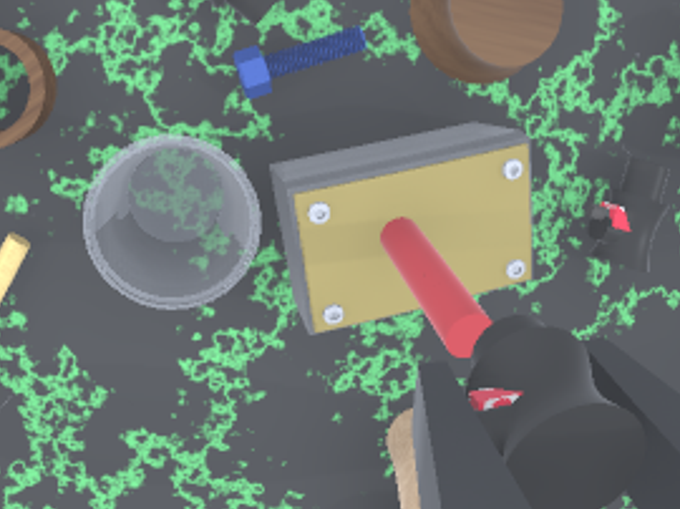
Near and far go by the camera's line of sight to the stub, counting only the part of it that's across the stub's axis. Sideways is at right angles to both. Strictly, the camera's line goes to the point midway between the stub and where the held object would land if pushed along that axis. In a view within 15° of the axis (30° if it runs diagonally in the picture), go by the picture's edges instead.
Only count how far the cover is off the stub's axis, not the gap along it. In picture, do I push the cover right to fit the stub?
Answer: No
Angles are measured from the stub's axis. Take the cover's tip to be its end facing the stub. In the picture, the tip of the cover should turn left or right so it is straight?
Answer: left
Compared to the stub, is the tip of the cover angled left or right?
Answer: Right.
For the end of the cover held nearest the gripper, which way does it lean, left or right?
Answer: left
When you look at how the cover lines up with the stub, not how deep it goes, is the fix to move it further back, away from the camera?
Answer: Yes
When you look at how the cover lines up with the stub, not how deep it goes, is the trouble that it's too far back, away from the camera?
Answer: No
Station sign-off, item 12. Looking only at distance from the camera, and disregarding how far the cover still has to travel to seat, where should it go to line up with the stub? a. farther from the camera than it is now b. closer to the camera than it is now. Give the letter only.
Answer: a
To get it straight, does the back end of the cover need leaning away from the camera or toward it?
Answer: Away from the camera
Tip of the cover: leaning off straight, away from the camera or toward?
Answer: Away
